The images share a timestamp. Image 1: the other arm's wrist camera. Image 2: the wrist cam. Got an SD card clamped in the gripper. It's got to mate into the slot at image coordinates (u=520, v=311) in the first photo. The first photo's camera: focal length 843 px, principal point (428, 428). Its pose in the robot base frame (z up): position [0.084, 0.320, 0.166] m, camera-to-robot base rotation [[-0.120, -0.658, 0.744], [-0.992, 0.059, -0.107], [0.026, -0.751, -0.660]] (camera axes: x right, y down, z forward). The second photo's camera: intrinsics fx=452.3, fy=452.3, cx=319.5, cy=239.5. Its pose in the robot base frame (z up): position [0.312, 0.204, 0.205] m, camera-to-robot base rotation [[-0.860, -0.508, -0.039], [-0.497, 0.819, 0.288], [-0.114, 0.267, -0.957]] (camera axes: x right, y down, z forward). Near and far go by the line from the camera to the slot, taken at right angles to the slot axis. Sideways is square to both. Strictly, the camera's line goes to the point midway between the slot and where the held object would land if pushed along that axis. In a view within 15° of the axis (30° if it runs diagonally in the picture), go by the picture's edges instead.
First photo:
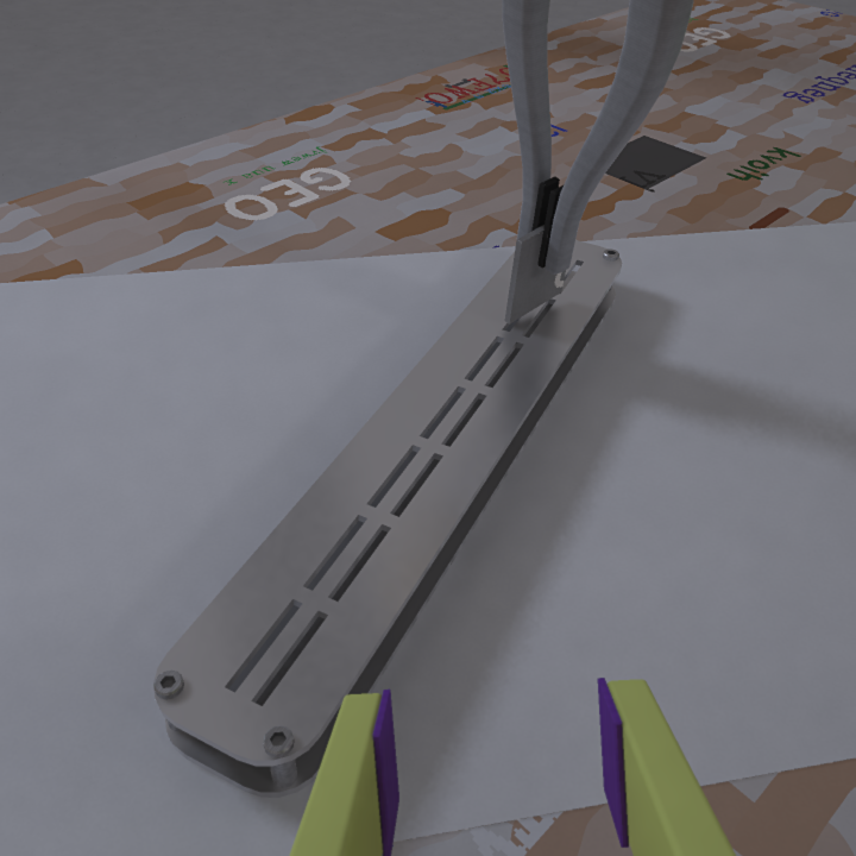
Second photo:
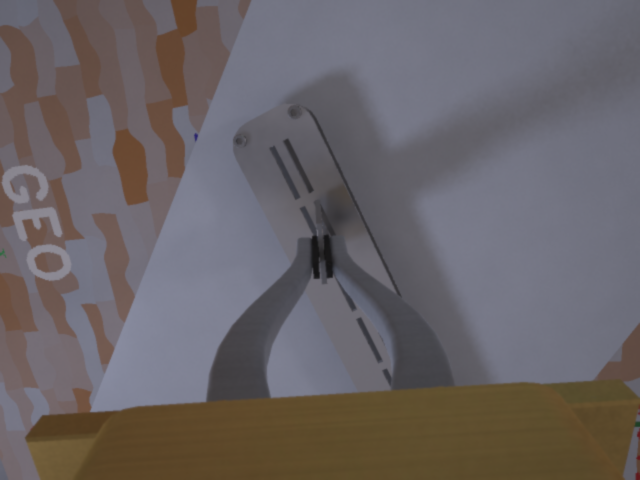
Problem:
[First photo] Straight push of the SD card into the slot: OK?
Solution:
No. Tilt the SD card's tail end 2 degrees left and 9 degrees away from the camera, pivoting on its leading end. Turn it 22 degrees counterclockwise, as seen from its tail end. Shift the SD card 4 mm left. Then push it straight in.
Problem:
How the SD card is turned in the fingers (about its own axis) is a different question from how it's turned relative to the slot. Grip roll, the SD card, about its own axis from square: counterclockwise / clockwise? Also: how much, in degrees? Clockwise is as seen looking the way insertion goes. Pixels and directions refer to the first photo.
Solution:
counterclockwise, 1 degree
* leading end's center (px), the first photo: (533, 306)
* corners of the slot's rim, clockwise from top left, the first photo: (530, 292), (537, 294), (509, 332), (501, 329)
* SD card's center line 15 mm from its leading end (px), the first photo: (539, 270)
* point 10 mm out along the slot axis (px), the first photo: (523, 285)
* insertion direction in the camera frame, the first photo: [-0.03, 0.75, 0.66]
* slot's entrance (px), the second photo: (314, 231)
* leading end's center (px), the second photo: (320, 226)
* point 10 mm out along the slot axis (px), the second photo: (311, 237)
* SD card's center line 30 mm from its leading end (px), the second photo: (321, 252)
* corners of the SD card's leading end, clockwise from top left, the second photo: (315, 199), (320, 199), (324, 252), (320, 252)
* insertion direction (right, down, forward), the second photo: [0.11, -0.27, 0.96]
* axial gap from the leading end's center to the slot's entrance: 2 mm
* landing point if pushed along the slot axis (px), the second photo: (320, 225)
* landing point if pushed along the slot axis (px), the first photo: (532, 312)
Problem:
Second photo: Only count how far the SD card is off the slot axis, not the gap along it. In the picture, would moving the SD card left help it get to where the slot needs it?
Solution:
Yes
